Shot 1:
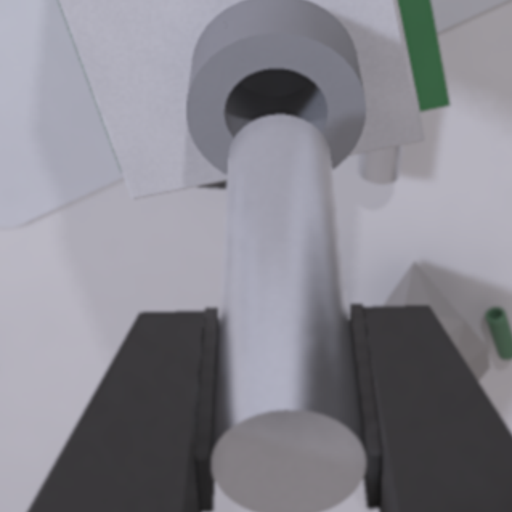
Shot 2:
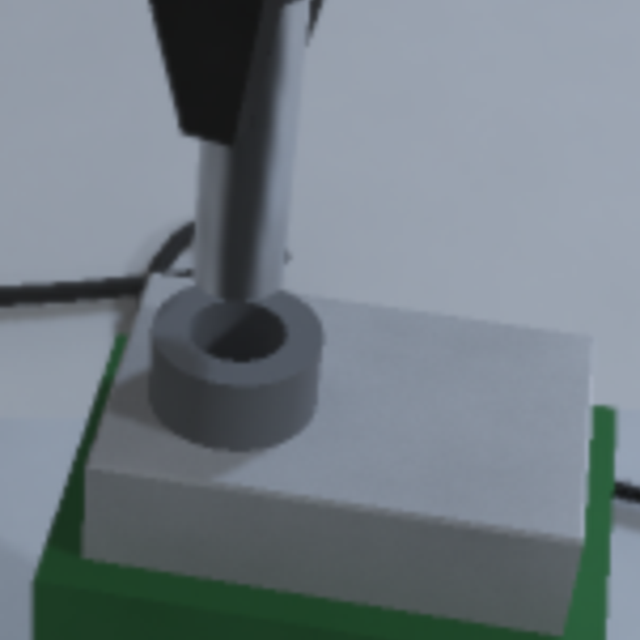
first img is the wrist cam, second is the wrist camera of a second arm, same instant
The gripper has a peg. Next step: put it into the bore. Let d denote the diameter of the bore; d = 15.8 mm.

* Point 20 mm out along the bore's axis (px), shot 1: x=278, y=193
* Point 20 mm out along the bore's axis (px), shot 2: x=245, y=226
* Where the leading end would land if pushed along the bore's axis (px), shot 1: x=278, y=116
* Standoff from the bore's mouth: 11.3 mm
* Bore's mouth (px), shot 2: x=237, y=331
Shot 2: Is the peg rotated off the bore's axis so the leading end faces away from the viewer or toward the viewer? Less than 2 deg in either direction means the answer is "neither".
neither
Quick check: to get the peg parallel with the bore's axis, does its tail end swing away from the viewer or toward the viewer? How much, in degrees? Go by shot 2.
0 deg
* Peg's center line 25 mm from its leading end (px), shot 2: x=248, y=135
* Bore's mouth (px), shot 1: x=276, y=113
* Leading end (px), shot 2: x=238, y=273
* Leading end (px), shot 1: x=279, y=158
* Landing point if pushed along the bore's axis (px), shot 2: x=233, y=331
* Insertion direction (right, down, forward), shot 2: [-0.03, 0.75, 0.67]
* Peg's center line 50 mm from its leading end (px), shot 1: x=288, y=464
